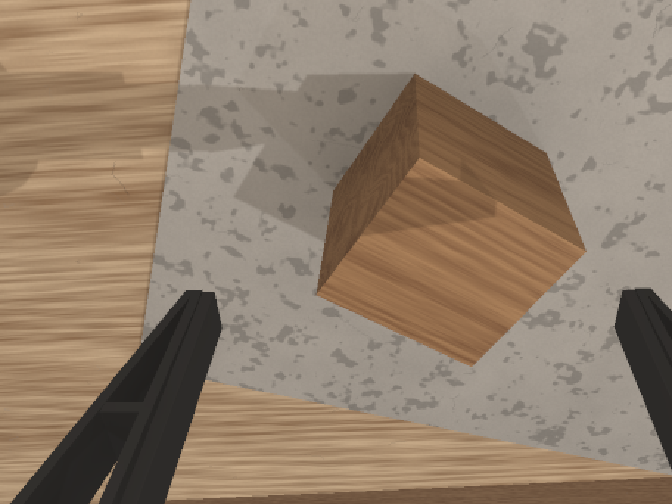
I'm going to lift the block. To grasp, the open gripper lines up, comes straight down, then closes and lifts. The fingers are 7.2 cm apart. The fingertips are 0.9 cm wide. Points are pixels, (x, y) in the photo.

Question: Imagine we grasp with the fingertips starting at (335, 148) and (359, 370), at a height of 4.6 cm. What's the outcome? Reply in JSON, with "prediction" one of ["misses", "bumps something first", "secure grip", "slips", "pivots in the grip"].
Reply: {"prediction": "slips"}
